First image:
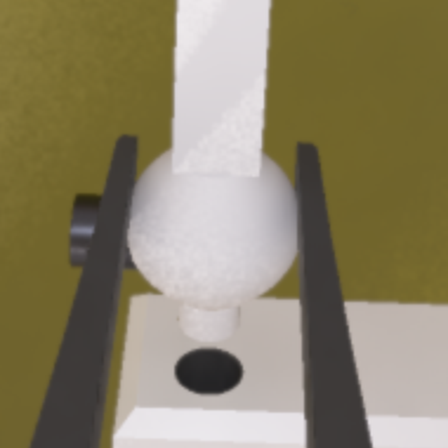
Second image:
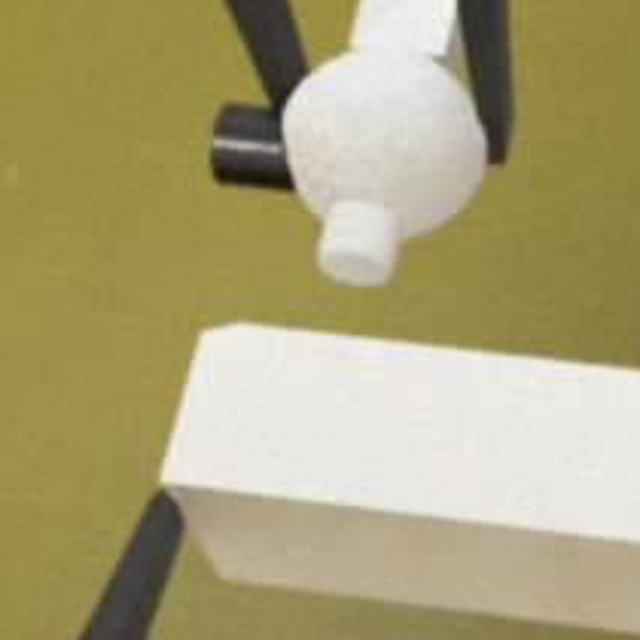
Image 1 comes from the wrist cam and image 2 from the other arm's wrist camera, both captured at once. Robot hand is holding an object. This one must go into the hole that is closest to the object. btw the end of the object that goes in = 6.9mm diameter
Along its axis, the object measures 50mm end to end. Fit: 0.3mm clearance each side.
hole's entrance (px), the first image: (208, 370)
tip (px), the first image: (208, 323)
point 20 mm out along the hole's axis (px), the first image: (215, 226)
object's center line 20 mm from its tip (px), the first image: (215, 171)
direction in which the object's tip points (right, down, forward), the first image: [-0.05, 0.93, 0.35]
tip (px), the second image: (353, 268)
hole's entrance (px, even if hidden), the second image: (339, 365)
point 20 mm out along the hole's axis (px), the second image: (384, 178)
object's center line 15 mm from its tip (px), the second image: (387, 131)
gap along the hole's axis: 8.8 mm
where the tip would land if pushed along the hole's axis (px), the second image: (332, 353)
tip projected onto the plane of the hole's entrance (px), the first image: (206, 385)
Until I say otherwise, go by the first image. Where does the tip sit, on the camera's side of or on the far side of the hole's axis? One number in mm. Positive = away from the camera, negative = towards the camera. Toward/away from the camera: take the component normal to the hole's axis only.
-2.5
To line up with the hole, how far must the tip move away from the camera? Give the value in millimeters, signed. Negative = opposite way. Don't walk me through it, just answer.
2.5
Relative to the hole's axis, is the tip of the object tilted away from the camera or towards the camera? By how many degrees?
0 deg
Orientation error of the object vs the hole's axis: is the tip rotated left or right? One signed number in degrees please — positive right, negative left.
0
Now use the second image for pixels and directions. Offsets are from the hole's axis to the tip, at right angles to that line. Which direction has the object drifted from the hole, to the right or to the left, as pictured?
It has drifted to the left.
